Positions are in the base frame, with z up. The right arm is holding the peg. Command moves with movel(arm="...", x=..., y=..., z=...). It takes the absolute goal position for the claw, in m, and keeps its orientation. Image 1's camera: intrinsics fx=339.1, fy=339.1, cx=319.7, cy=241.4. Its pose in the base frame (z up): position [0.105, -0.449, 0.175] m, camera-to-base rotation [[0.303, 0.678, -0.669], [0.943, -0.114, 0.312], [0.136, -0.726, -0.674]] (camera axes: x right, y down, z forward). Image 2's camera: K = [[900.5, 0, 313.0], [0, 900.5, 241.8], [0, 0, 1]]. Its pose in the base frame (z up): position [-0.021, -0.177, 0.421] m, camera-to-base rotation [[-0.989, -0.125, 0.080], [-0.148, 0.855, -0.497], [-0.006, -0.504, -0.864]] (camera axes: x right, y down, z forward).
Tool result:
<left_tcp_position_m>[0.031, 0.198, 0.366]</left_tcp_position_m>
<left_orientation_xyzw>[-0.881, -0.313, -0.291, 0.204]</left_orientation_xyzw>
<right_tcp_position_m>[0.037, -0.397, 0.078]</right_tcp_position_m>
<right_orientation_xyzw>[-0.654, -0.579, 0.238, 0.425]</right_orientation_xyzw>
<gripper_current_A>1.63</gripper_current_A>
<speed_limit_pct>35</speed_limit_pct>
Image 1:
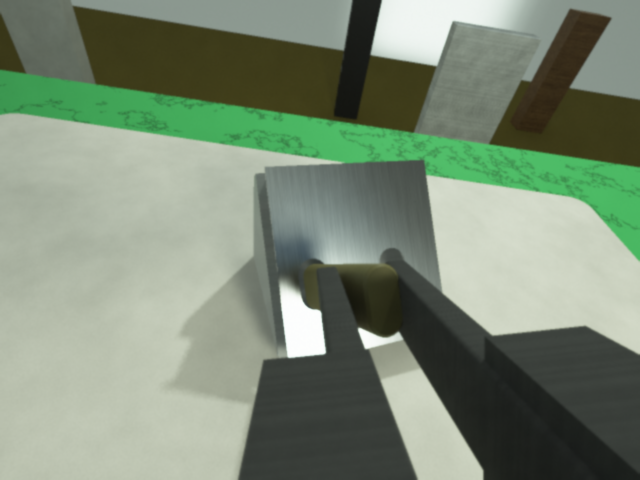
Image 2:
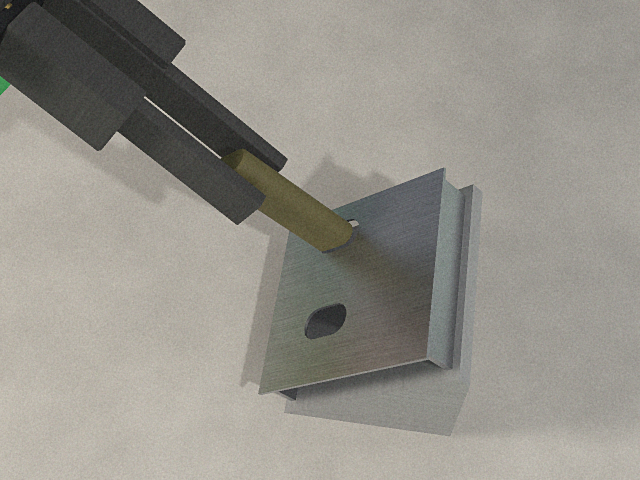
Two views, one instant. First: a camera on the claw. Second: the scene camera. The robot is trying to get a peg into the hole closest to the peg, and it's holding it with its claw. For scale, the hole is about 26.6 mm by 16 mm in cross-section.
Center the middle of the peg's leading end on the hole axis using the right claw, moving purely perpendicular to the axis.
movel(arm="right", x=0.036, y=-0.398, z=0.079)
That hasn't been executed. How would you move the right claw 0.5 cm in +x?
movel(arm="right", x=0.042, y=-0.397, z=0.078)
